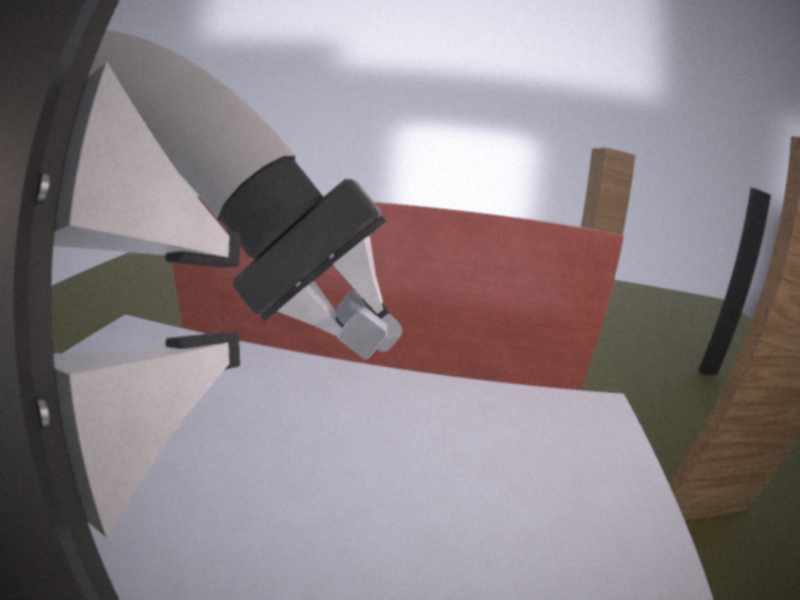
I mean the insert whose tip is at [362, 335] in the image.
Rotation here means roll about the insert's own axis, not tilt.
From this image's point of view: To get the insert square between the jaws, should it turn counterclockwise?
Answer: No

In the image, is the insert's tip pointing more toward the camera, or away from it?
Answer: Toward

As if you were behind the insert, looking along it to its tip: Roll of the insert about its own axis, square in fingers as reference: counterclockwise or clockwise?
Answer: Clockwise

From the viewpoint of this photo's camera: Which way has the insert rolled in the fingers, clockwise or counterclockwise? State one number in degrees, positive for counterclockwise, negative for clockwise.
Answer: +14

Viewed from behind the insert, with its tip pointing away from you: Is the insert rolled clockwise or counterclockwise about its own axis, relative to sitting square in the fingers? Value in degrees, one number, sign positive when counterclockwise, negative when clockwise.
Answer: -14
